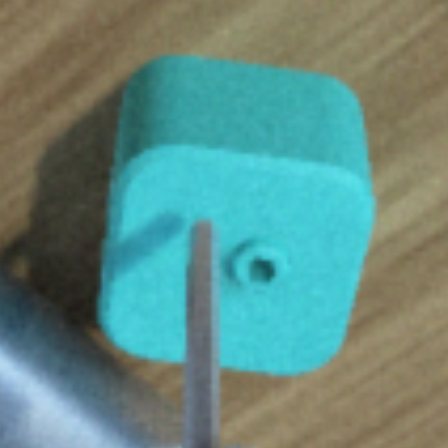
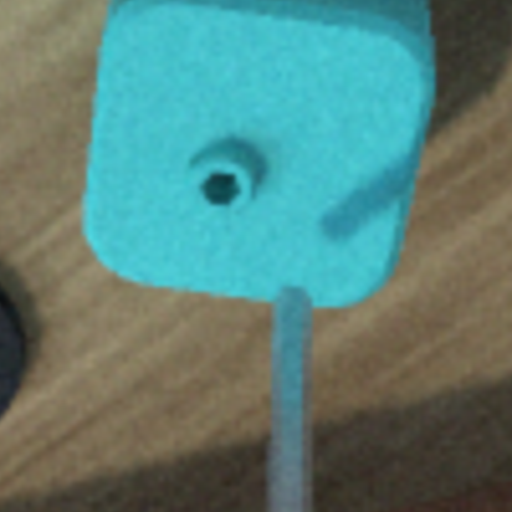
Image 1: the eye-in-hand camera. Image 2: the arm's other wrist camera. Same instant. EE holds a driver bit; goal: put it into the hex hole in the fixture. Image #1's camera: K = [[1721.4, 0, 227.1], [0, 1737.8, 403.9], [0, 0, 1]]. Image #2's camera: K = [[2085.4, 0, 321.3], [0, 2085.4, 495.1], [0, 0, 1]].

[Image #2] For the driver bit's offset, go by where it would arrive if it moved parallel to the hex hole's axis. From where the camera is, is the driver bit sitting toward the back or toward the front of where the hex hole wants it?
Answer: back
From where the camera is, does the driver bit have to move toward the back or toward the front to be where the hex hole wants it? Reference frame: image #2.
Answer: front
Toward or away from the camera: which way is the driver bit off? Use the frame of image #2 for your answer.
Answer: Away from the camera
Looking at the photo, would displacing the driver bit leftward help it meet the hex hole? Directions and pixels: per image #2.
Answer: Yes
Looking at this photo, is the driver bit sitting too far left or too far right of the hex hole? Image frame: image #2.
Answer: It's sitting too far right.
